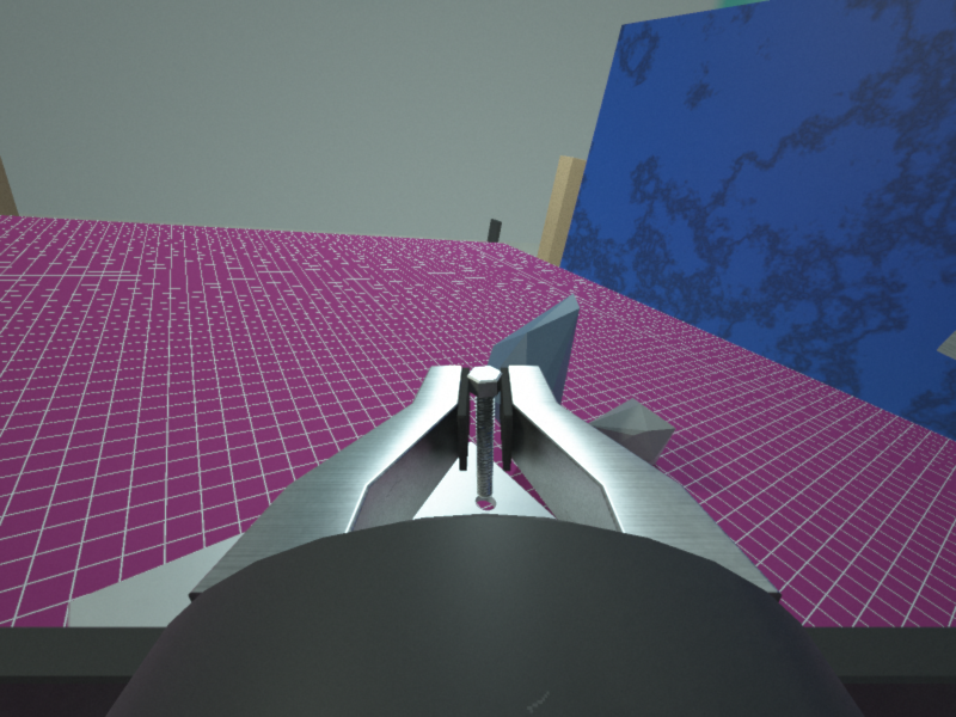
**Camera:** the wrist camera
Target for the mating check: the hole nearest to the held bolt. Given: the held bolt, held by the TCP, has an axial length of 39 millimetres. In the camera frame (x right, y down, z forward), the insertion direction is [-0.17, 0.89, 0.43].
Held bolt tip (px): (484, 492)
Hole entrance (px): (485, 502)
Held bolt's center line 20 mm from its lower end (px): (484, 436)
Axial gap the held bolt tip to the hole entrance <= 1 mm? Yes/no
No
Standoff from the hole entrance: 4.6 mm
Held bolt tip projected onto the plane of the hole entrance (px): (482, 504)
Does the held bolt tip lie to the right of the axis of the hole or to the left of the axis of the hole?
Left
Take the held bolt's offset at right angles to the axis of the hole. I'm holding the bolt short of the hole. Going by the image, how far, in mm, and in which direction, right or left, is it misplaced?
0.9 mm, left
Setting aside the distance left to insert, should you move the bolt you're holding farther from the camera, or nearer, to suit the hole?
Farther
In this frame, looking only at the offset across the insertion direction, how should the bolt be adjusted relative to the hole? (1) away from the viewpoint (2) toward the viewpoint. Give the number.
1
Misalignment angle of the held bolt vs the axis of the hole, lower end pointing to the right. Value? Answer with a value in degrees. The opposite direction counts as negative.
10
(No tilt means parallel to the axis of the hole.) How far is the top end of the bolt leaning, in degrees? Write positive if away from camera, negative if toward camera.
-2°
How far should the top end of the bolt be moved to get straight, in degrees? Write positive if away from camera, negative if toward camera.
+2°
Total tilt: 10 deg
